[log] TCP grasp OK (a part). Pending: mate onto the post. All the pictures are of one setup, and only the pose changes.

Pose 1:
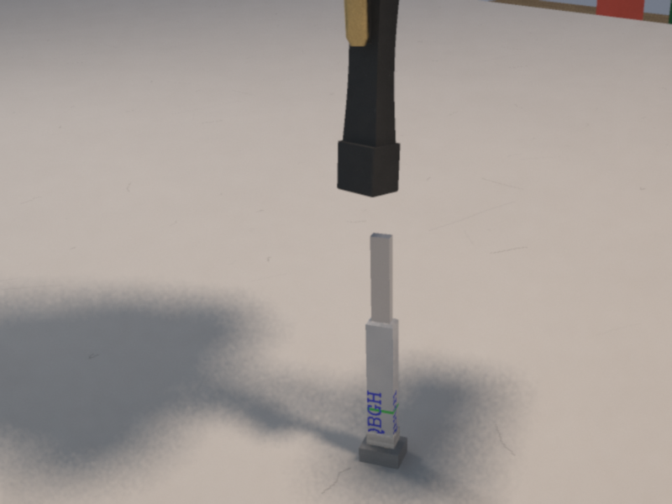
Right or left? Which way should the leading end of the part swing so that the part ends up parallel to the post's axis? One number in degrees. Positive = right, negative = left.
2.6
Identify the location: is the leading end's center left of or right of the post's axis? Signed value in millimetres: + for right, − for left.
-3.4
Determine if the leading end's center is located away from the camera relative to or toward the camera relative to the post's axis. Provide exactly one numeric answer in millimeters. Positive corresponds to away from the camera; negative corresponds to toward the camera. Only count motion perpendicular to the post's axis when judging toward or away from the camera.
-2.0
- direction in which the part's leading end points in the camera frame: [-0.02, 0.95, 0.30]

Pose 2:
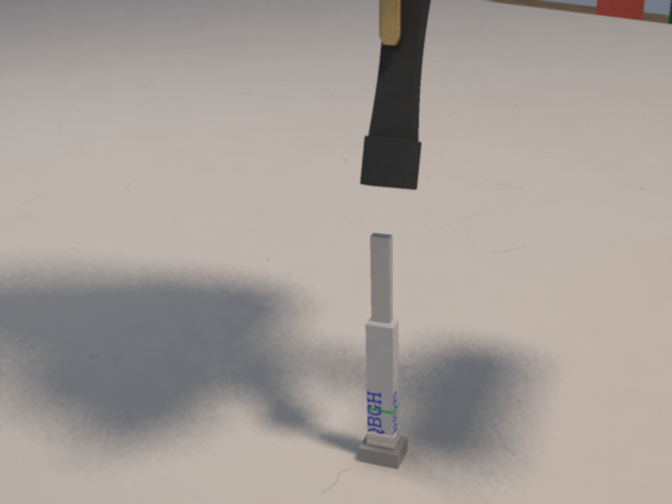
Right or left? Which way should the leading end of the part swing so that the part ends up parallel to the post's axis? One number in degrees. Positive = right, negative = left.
6.1
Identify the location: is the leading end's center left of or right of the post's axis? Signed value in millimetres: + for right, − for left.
2.0
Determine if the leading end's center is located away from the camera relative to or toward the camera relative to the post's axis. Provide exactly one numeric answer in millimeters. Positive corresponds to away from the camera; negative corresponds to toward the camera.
-0.6
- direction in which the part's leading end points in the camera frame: [-0.09, 0.99, 0.06]

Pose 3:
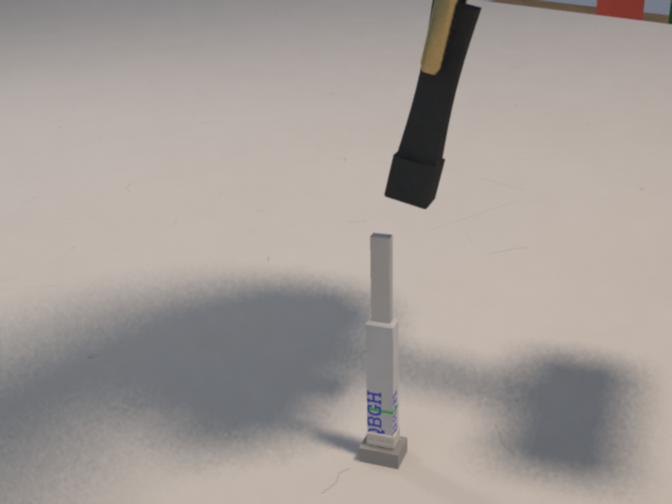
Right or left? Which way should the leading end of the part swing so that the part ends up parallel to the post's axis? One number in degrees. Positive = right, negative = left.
12.6
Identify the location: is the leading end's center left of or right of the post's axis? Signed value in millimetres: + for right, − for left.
7.6
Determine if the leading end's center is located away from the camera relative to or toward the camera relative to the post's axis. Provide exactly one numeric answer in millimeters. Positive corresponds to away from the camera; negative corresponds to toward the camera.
20.5
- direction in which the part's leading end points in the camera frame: [-0.19, 0.88, 0.44]
